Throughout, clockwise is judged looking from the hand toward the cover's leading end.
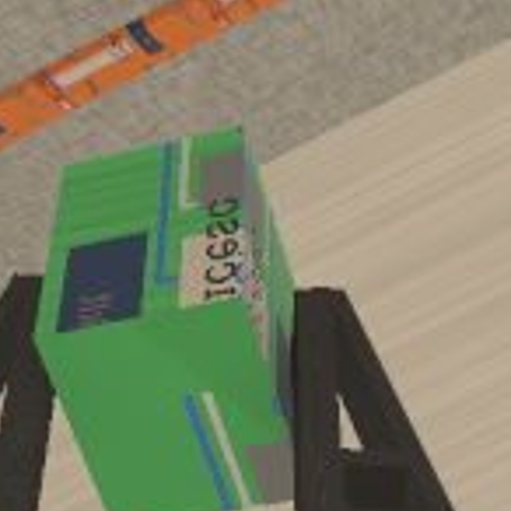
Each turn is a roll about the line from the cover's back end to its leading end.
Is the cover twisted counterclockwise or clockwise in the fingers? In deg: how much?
18° counterclockwise
